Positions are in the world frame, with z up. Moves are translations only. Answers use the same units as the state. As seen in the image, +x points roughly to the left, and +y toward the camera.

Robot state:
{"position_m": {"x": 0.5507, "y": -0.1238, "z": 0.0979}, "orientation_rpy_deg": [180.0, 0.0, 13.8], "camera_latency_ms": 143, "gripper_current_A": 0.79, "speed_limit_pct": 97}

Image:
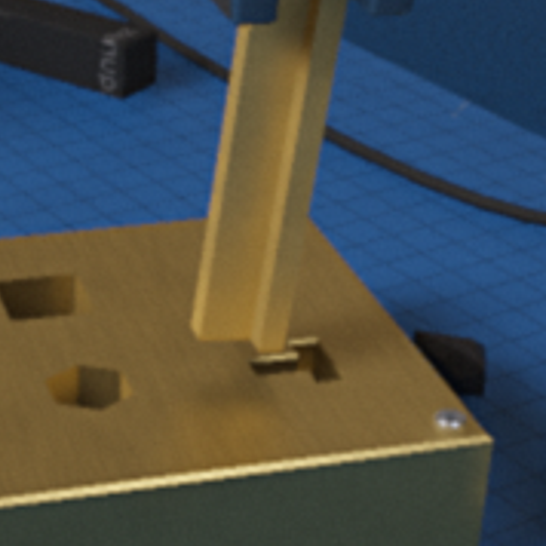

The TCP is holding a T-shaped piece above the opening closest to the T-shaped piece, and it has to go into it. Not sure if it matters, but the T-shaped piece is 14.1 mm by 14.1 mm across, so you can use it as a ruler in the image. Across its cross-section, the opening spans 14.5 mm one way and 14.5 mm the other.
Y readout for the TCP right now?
-0.1238
